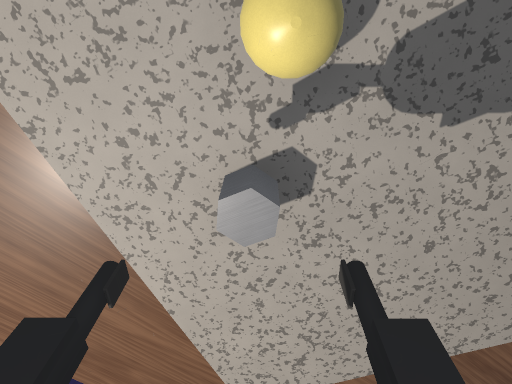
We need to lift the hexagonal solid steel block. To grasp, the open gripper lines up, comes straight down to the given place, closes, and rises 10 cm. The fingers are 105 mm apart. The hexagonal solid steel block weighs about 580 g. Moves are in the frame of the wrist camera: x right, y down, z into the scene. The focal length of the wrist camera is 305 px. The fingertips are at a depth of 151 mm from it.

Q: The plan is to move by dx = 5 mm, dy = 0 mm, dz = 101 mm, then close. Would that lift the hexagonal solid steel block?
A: No

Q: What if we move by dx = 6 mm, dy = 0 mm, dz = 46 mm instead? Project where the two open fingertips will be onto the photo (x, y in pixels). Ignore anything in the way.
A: (166, 250) and (329, 250)

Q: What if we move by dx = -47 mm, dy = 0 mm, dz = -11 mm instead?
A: (17, 274) and (243, 274)

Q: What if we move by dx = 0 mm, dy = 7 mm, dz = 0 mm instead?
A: (127, 283) and (339, 283)

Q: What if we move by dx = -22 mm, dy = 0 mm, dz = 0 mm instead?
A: (84, 268) and (295, 268)

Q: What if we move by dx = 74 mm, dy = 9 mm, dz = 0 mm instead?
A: (275, 287) and (489, 287)

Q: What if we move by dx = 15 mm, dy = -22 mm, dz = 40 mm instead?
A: (178, 217) and (346, 216)

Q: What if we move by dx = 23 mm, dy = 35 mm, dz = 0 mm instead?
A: (172, 338) and (385, 339)
